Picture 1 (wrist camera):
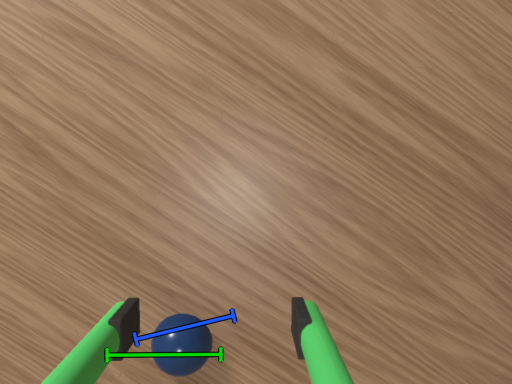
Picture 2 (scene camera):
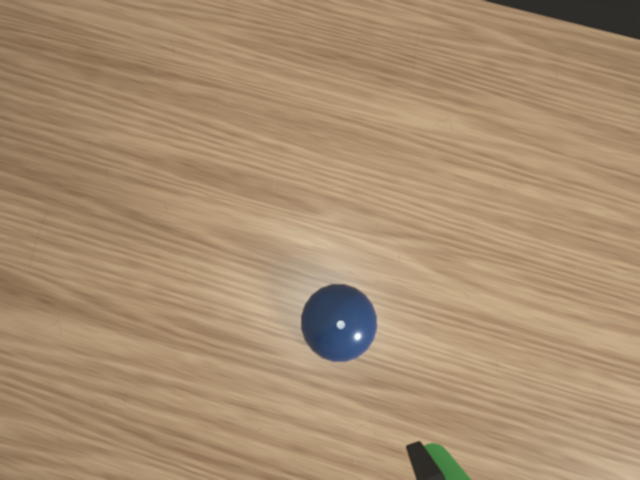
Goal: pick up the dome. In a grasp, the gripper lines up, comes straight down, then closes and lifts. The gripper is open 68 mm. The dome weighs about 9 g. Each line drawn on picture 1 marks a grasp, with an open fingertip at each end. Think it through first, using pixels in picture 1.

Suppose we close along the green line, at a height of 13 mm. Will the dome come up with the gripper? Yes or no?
Open fingertips: [107, 355] and [220, 354]
Way in: clear.
The fingers overlap it by 7 mm from their tips.
They meet a corner or a slope.
That's too steep for friction to hold.
Answer: No
